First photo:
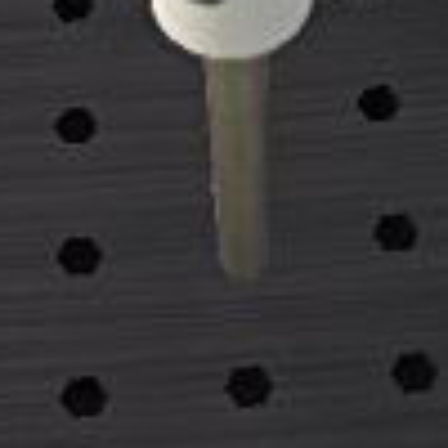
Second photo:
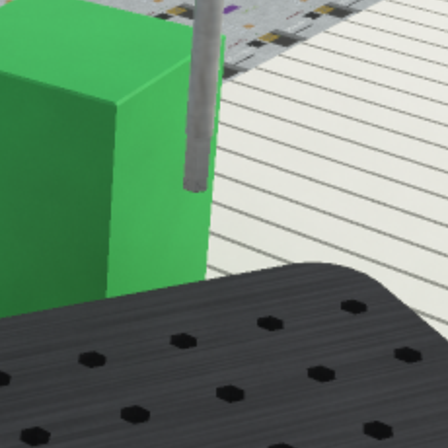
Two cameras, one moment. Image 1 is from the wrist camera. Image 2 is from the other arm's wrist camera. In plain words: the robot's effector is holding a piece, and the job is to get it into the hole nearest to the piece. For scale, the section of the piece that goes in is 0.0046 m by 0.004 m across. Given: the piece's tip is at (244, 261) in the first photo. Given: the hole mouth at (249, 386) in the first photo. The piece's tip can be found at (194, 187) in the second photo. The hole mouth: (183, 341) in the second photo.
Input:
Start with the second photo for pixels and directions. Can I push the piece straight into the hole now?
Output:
Yes. It's lined up and straight, so slide it straight in.
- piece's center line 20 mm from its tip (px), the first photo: (239, 151)
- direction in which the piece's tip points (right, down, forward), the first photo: [0.05, 0.67, 0.74]
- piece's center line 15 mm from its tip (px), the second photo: (201, 104)
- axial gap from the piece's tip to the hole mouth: 29.5 mm
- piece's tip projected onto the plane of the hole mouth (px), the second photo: (183, 340)
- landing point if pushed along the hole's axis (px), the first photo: (249, 387)
